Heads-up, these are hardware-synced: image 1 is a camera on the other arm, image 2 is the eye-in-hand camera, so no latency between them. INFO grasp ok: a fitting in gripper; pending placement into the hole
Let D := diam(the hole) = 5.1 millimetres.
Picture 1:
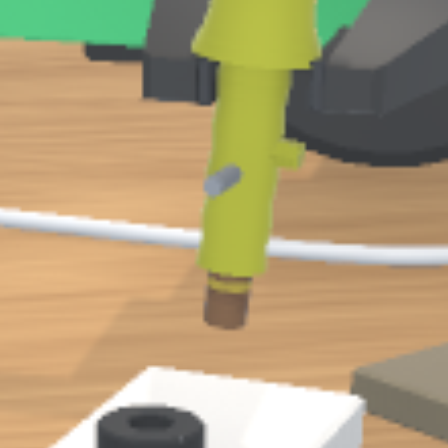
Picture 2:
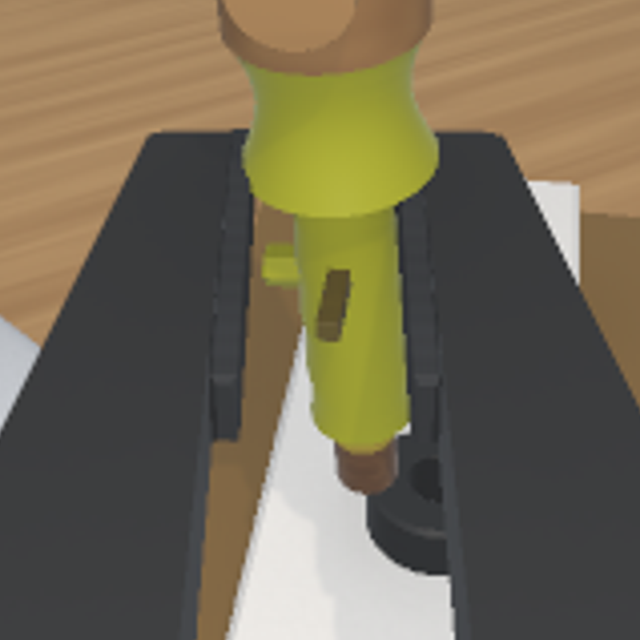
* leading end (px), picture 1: (224, 322)
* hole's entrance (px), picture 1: (150, 422)
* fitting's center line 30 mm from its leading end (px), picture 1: (257, 48)
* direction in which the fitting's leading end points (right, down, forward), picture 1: [-0.09, 0.89, 0.45]
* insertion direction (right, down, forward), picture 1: [-0.02, 0.90, 0.43]
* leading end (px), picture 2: (367, 471)
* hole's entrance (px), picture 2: (437, 477)
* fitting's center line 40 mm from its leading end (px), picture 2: (327, 24)
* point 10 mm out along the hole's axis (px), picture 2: (440, 386)
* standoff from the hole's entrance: 9.3 mm
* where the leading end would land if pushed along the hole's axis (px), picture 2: (366, 558)
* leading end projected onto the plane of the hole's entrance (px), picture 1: (221, 402)
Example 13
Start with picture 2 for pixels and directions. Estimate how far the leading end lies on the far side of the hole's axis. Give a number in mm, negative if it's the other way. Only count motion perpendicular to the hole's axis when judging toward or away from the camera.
-8.8
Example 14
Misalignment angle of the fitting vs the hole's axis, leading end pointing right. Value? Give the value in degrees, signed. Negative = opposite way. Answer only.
5
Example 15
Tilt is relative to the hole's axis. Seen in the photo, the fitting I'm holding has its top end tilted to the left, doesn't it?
Yes
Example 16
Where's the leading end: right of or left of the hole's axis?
left
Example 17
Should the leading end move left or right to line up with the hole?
right
